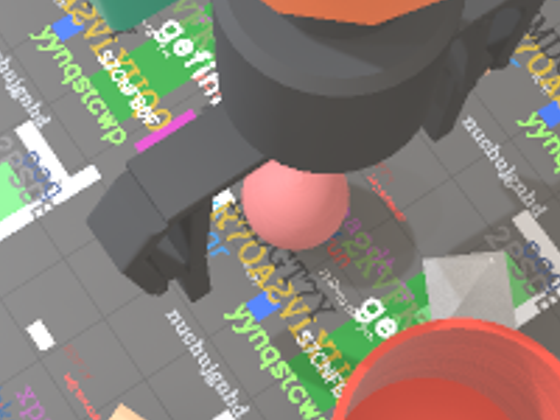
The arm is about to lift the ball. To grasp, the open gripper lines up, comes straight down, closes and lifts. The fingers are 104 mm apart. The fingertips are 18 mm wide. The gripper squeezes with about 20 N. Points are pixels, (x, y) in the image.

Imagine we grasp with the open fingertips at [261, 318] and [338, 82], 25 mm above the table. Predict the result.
It's held firmly, and lifts cleanly.
